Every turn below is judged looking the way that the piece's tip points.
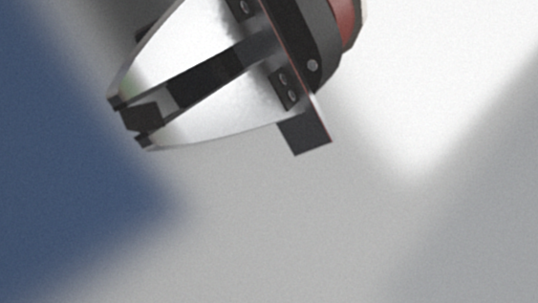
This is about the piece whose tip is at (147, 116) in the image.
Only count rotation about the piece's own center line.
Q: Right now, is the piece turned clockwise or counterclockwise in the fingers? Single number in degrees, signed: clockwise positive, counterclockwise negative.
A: -14
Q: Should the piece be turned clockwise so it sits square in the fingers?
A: Yes
